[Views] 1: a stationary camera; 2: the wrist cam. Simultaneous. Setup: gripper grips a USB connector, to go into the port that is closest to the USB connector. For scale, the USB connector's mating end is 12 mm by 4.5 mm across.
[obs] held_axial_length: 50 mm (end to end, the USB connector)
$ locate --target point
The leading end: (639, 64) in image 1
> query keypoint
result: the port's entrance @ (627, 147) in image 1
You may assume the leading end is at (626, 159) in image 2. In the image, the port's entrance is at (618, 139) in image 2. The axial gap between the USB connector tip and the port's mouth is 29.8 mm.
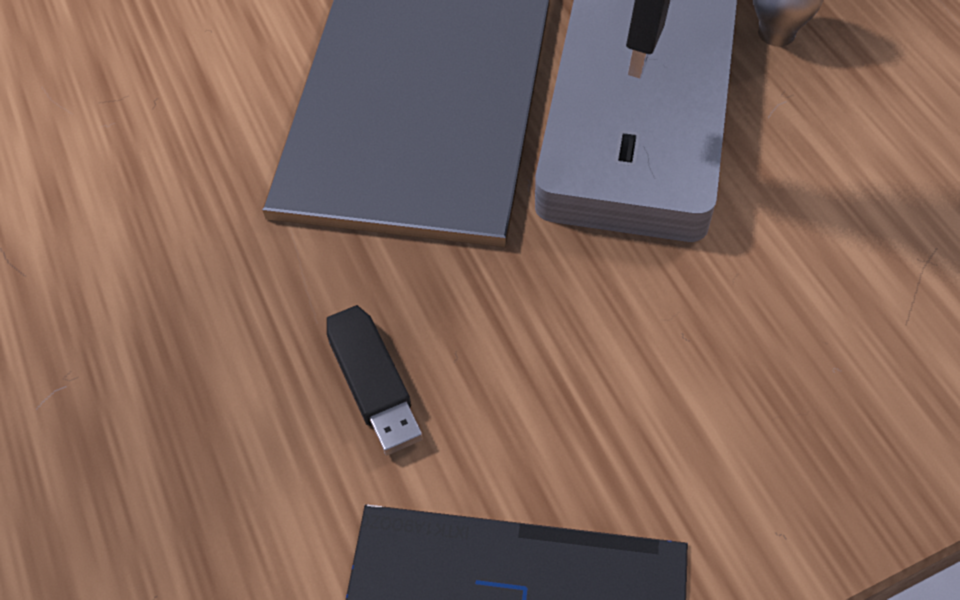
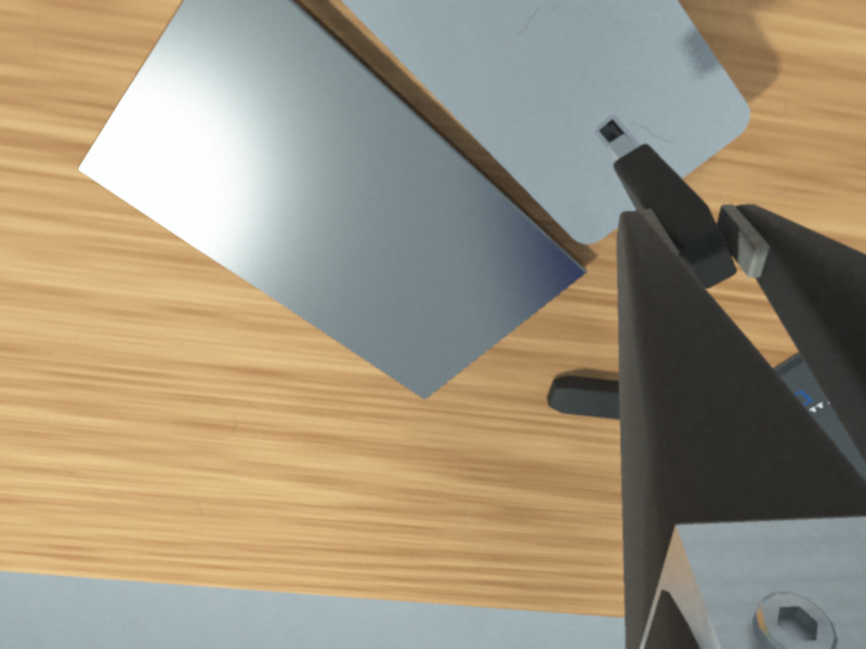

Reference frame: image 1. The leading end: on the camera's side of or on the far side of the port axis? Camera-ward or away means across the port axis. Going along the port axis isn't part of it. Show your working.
Image 1: leading end at (639, 64), port at (627, 147)
Image 2: leading end at (626, 159), port at (618, 139)
Let g be the gap along the axis, d the offset away from image 1's camera, and s the offset to the right in image 1
s ≈ 0.0 mm
In image 1 it looks 26.3 mm out along the axis: 0.65 g + 0.76 d = 26.3
In image 2 it looks 4.9 mm out along the axis: 0.44 g - 0.89 d - 0.09 s = 4.9
Solving: g = 29.7 mm, d = 9.2 mm
=> Far side
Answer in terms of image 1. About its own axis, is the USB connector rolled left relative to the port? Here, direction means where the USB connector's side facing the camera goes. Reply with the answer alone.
Yes
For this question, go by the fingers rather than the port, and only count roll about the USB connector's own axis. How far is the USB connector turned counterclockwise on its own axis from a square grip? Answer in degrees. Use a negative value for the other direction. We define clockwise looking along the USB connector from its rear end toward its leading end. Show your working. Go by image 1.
Across its leading end, its midline runs from (632, 62) to (646, 66)
Square in the fingers, that would run from (634, 60) to (644, 68)
So it's rolled about 31° counterclockwise
=> 31
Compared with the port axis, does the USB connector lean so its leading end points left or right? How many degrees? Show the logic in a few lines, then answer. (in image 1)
Leading end at (639, 64)
20 mm back along its center line: (649, 16)
If it were straight, that would be at (645, 16)
The difference has a component of 3.4 px right
At about 3.36 px/mm, that's 3.4 / 3.36 = 1.0 mm
Its rear end leans asin(1.0 / 20) = 3° that way, so its leading end points left
=> 3° left
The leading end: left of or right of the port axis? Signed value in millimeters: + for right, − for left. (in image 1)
0.0
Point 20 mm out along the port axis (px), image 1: (633, 107)
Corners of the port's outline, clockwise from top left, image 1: (622, 133), (636, 135), (632, 163), (617, 161)
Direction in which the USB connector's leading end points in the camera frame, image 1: [-0.02, 0.52, 0.85]
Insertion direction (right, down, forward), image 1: [0.03, 0.53, 0.85]
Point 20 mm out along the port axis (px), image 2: (637, 168)
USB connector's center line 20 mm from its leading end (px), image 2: (654, 192)
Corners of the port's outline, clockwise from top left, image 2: (598, 130), (612, 118), (637, 148), (623, 160)
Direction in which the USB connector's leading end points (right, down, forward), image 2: [-0.04, -0.57, 0.82]
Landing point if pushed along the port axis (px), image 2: (598, 117)
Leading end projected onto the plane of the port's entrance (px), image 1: (630, 127)
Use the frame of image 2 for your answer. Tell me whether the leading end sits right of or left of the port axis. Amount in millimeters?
6.6 mm left
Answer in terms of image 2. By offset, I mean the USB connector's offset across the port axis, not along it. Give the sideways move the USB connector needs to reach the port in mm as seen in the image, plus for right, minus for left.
+6.6 mm
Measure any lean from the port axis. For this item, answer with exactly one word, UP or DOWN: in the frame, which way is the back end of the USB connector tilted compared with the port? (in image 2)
UP
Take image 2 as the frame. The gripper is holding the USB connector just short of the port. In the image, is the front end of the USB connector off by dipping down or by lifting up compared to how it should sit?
down
